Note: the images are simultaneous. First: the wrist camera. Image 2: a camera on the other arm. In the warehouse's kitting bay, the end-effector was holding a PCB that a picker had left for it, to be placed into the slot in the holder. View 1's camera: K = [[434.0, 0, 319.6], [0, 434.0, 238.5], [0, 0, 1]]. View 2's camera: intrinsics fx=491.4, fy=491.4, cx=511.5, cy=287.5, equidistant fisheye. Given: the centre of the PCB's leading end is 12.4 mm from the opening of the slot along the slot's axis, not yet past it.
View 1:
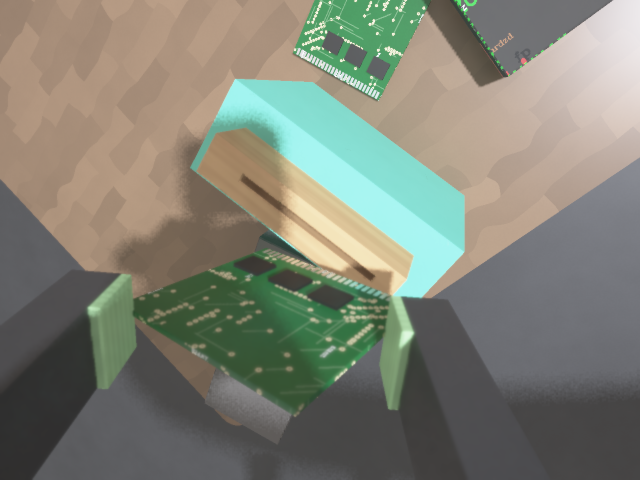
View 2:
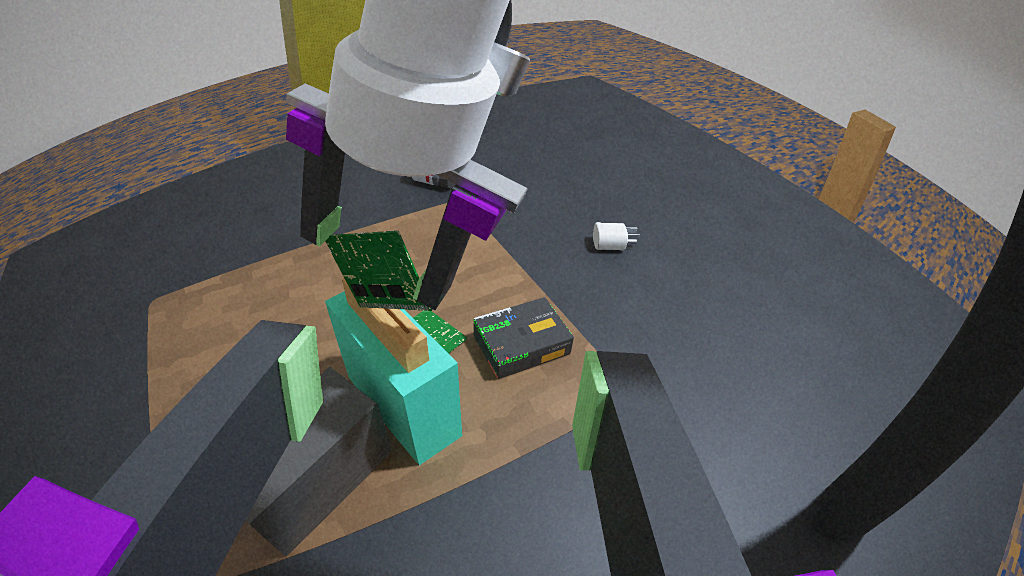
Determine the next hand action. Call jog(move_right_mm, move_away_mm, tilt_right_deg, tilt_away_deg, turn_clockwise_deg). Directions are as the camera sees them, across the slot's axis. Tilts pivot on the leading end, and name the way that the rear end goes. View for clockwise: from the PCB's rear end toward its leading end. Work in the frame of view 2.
jog(-5.7, 15.4, 14, -11, 29)
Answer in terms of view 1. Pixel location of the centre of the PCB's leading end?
(333,275)
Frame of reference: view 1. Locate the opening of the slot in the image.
(306,228)
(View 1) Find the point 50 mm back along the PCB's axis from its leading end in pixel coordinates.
(206,345)
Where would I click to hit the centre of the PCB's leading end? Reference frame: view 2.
(394,308)
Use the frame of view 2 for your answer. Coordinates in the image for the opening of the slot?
(385,307)
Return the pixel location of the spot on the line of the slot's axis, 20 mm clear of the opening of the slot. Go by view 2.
(380,283)
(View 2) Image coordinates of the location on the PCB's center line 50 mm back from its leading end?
(360,238)
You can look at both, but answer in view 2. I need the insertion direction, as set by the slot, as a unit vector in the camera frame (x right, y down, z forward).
[-0.05, 0.73, 0.68]
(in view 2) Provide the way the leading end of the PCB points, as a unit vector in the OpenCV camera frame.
[0.25, 0.78, 0.58]
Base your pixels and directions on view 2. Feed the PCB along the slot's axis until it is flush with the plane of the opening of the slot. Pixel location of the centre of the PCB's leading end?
(397,322)
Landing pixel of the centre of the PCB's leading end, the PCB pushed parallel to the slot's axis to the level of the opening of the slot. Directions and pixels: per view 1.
(343,260)
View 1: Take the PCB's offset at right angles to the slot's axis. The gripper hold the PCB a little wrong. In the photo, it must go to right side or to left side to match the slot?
Left side
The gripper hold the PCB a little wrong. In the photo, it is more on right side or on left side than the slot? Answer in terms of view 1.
Right side
